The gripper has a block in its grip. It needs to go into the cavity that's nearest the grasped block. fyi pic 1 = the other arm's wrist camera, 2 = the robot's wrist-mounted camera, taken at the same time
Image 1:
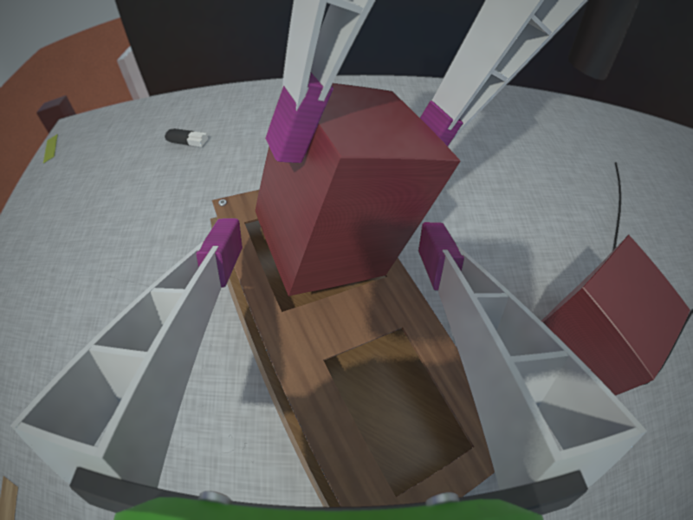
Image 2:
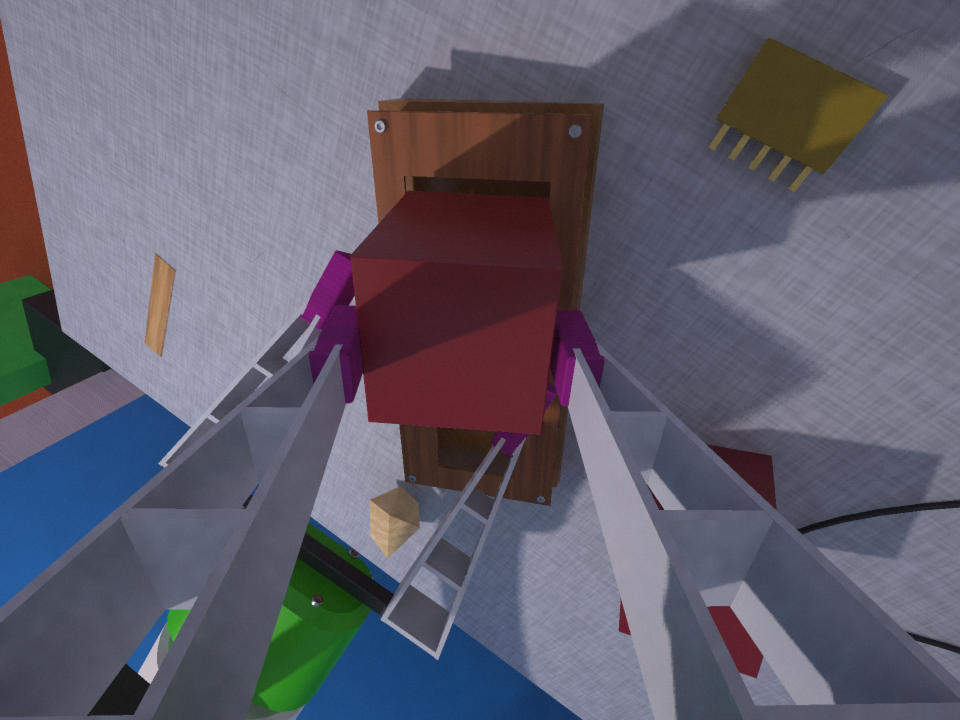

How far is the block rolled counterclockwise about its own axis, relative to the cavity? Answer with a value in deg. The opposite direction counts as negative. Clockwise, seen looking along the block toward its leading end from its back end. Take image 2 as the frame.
-1.9
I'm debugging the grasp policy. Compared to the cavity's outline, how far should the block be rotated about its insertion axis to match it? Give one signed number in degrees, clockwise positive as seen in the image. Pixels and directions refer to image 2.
-1.9°
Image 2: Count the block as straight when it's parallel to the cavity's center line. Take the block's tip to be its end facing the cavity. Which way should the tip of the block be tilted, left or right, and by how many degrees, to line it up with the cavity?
Right, 8.3 degrees
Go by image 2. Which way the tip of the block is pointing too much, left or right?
It points too much to the left.
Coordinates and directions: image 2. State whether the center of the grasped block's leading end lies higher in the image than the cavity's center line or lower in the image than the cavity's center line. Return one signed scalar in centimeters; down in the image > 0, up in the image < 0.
0.2
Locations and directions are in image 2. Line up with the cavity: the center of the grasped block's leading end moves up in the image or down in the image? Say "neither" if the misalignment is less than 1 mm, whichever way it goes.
up
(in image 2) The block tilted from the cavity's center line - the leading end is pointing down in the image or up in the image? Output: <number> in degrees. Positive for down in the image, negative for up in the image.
-0.7
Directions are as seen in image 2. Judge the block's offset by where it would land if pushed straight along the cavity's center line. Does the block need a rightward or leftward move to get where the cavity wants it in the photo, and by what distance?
Leftward, 2 mm
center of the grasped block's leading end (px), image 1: (319, 243)
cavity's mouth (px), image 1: (313, 248)
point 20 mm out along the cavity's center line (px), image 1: (318, 223)
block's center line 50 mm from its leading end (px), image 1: (350, 168)
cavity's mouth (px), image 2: (475, 252)
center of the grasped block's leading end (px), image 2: (475, 261)
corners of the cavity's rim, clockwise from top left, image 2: (403, 175), (550, 182), (540, 321), (413, 309)
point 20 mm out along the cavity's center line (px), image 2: (464, 267)
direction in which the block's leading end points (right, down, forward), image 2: [0.07, -0.52, 0.85]
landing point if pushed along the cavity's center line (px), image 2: (479, 256)
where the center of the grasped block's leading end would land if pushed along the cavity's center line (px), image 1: (317, 250)
